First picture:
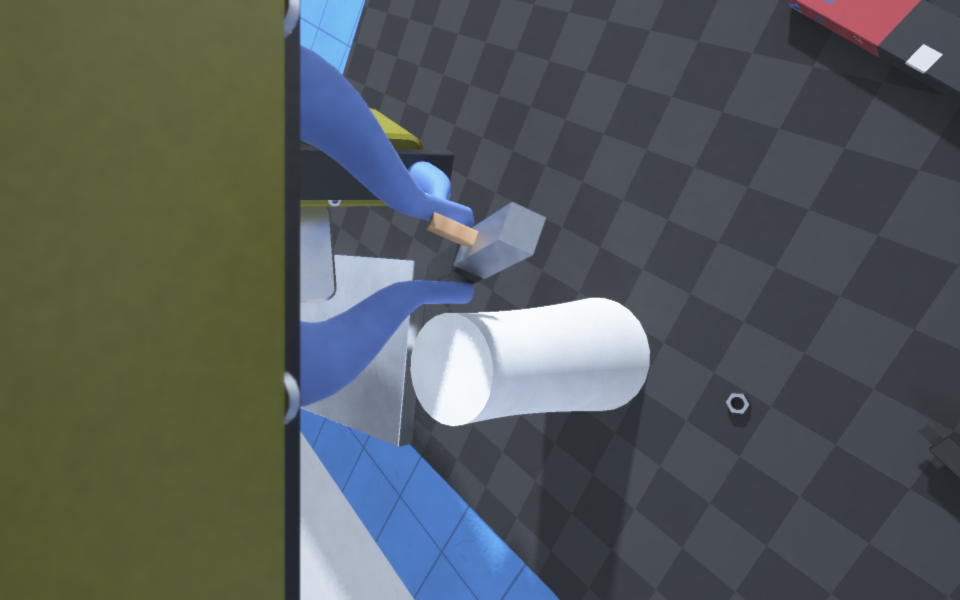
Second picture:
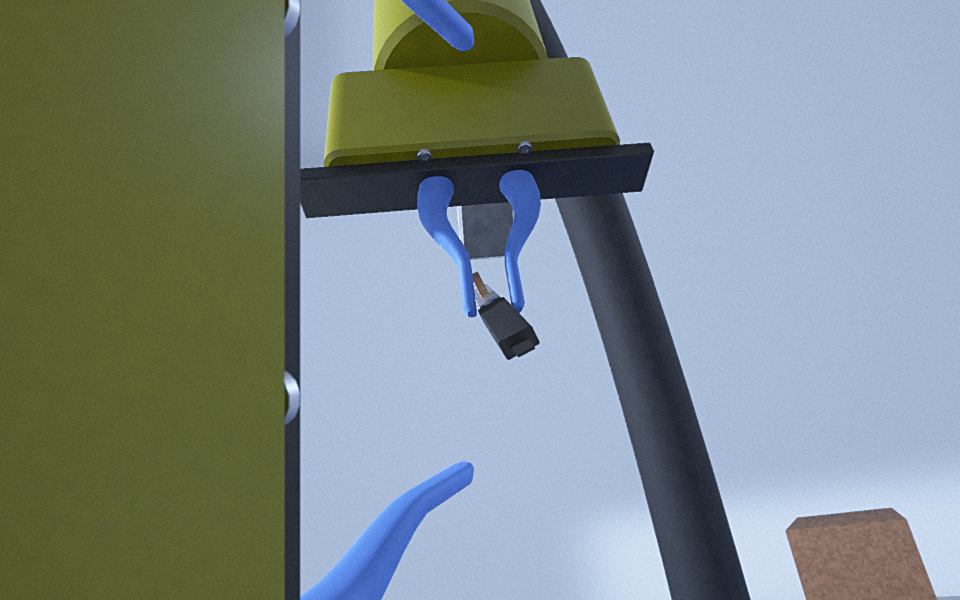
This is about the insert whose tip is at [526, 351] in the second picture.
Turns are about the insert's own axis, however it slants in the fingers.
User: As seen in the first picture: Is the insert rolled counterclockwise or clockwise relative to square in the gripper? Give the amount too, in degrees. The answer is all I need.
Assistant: 22° clockwise
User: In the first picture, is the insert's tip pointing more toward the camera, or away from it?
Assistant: away
